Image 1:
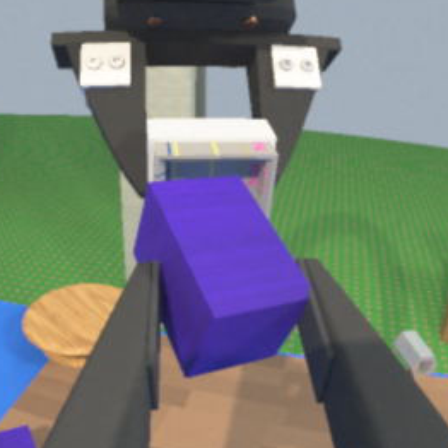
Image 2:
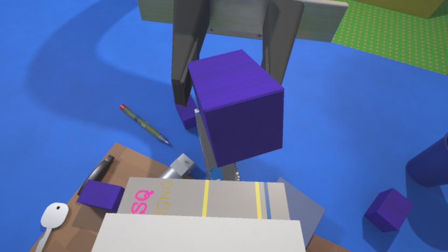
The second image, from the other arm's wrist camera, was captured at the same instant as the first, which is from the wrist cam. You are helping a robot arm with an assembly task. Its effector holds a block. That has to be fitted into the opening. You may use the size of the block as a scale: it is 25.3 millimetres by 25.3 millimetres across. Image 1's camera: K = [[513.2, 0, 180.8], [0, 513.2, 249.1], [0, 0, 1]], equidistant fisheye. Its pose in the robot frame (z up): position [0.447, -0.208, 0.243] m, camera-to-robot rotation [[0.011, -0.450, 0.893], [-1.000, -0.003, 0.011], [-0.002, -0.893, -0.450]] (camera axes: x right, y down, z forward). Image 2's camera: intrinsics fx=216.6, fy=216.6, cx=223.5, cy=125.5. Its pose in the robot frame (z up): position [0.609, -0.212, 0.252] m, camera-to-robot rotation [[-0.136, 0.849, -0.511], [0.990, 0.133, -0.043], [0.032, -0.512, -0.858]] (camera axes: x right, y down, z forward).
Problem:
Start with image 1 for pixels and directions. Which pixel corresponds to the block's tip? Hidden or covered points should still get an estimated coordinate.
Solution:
(183, 213)
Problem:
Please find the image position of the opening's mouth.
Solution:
(213, 207)
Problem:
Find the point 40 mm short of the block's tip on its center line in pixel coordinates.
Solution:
(247, 336)
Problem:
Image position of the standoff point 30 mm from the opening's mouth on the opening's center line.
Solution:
(229, 268)
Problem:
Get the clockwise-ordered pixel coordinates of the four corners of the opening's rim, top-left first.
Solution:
(165, 165), (266, 164), (255, 245), (164, 247)
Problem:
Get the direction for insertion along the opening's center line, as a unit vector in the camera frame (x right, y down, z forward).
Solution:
[-0.09, -0.61, 0.79]
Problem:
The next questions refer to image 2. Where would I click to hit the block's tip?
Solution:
(248, 132)
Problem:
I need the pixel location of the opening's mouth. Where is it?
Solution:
(208, 209)
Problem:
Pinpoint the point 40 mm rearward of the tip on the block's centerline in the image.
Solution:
(219, 82)
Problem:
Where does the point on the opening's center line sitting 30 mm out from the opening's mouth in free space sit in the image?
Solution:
(214, 133)
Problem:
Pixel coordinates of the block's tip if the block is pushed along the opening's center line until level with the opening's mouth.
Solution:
(252, 193)
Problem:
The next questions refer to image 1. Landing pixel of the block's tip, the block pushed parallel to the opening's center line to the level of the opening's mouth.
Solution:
(177, 174)
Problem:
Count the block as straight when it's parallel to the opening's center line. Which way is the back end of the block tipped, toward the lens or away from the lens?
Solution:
Away from the lens
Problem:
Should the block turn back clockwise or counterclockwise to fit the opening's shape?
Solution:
counterclockwise
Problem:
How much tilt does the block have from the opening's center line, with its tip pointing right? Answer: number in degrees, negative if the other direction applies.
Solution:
-13.0
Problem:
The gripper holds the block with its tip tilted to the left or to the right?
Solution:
The tip is tilted to the left.
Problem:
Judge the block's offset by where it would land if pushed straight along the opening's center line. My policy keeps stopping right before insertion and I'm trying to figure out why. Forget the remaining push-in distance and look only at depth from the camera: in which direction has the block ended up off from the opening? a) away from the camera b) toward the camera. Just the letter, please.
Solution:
b
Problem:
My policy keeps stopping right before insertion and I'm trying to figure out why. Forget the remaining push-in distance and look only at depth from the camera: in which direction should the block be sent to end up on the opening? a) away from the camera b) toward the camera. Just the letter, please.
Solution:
a
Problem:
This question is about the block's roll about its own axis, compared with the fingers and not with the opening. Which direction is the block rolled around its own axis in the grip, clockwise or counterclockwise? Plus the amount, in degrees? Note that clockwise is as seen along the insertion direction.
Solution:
Clockwise, 14.2°
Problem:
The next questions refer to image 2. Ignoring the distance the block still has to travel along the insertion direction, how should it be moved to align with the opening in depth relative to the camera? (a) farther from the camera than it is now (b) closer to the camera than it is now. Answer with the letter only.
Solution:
a
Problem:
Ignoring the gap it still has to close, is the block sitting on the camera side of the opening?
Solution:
Yes
